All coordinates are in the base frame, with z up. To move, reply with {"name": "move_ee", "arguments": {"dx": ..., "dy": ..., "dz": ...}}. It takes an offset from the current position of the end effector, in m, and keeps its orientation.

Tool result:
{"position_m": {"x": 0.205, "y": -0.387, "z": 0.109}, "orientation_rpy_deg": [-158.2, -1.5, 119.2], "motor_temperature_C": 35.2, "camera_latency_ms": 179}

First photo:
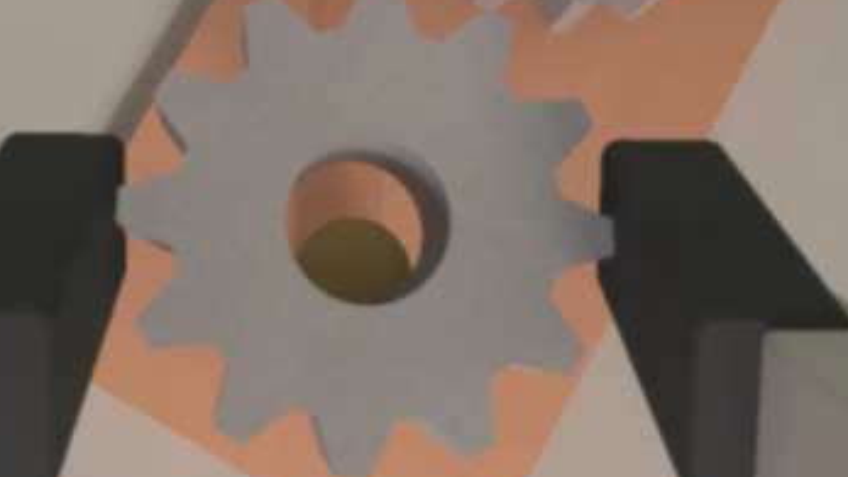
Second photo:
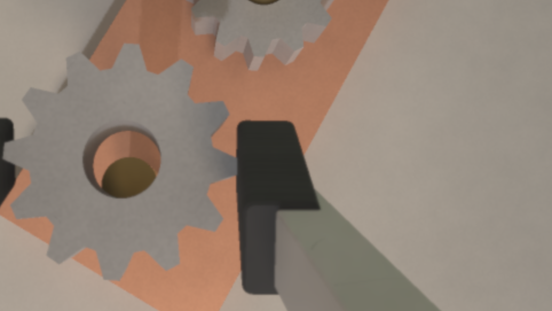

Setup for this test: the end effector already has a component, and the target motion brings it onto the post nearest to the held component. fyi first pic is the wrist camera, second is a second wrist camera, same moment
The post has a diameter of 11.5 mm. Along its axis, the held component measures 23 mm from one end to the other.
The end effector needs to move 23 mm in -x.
{"name": "move_ee", "arguments": {"dx": -0.023, "dy": 0.000, "dz": 0.000}}
